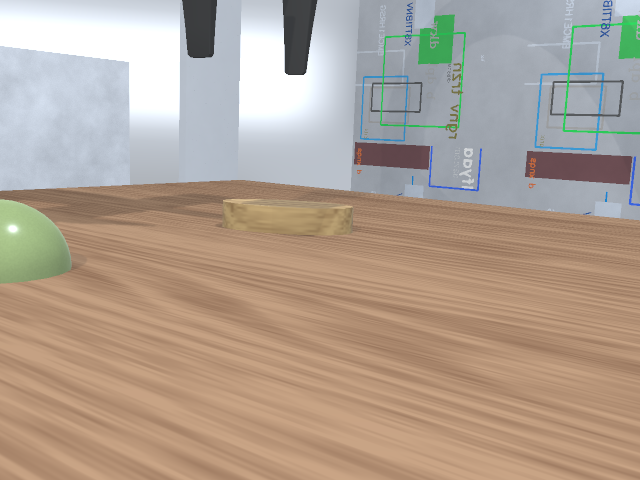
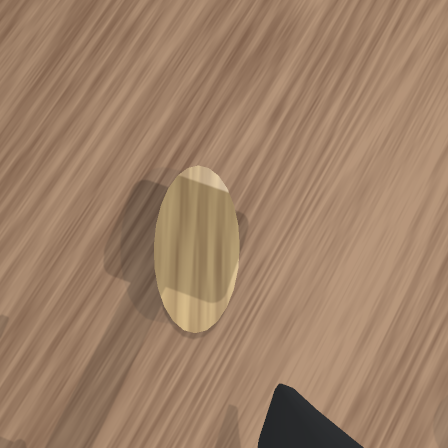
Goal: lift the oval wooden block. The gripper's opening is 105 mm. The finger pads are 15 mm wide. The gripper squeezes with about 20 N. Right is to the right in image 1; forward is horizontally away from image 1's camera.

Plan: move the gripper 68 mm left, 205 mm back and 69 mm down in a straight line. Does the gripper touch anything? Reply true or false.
false
